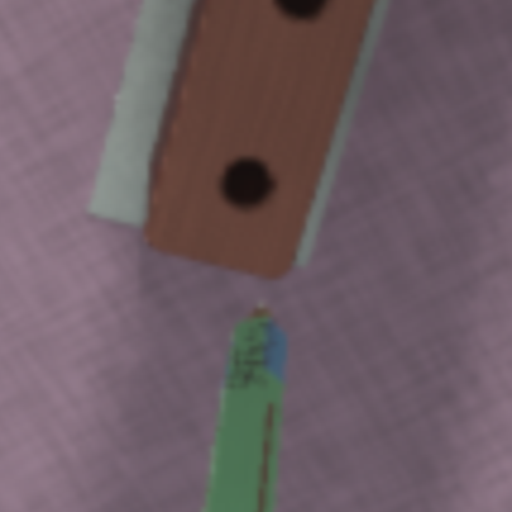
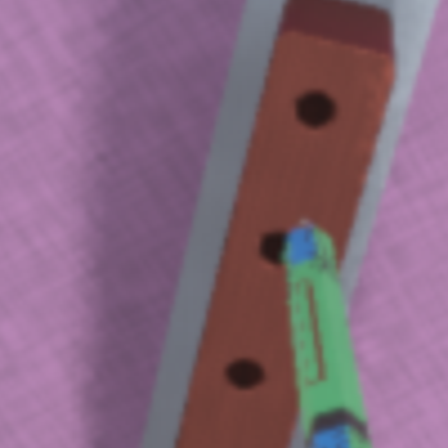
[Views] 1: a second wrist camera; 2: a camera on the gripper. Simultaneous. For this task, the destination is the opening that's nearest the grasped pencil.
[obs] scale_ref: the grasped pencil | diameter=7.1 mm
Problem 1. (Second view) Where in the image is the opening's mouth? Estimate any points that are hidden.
x=314, y=111
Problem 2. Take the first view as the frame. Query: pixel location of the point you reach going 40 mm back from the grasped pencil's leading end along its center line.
x=243, y=463
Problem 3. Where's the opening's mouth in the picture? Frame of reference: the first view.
x=247, y=184
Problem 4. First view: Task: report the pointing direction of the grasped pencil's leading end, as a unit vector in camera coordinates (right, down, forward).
[0.10, -0.39, 0.91]
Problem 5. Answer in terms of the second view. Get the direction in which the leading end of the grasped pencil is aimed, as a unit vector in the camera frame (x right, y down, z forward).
[-0.08, -0.28, 0.96]
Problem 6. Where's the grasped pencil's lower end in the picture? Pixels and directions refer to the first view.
x=262, y=303
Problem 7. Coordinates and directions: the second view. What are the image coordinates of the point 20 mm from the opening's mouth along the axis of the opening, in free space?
x=310, y=148
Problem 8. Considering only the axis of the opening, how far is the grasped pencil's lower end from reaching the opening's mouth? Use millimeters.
Hard to tell at this size: probably 45 to 71 mm. A closer look would help.
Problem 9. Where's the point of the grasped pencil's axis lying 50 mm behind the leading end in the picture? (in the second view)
x=325, y=363
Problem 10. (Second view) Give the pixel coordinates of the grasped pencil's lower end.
x=303, y=220
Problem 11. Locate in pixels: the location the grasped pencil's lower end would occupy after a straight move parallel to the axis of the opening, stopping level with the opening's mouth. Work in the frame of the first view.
x=246, y=184
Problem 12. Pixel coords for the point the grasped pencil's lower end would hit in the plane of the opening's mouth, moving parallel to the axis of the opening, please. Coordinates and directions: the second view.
x=315, y=111
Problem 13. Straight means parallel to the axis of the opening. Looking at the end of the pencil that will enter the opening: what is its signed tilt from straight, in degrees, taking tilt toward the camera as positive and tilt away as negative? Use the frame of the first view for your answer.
3°
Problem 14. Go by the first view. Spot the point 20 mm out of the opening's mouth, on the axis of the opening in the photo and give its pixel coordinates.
x=252, y=224
